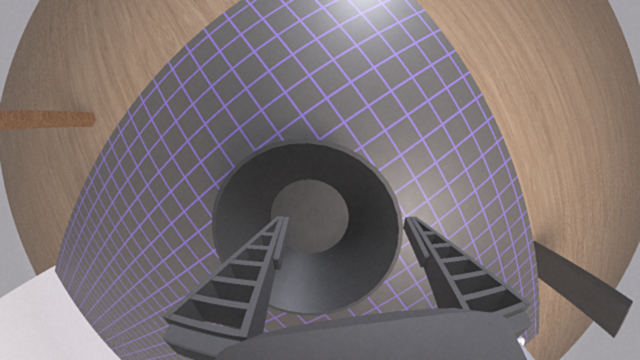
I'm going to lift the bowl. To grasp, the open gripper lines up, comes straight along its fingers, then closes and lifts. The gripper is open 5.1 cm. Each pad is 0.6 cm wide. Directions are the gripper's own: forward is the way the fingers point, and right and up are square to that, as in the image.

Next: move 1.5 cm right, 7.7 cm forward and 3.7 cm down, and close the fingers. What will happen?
A finger hits the bowl on the way in.

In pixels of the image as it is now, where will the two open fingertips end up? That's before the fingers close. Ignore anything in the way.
(325, 205) and (387, 205)

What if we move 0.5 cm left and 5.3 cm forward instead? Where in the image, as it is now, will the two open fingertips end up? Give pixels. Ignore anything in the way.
(293, 174) and (372, 175)

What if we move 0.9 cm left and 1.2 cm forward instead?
(276, 207) and (380, 208)

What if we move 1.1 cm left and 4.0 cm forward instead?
(280, 183) and (366, 184)

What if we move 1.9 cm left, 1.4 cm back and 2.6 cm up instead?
(227, 180) and (375, 182)

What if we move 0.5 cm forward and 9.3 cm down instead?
(302, 321) and (372, 320)

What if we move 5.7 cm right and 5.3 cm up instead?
(436, 101) and (523, 117)

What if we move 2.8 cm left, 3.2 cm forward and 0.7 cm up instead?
(248, 178) and (339, 179)
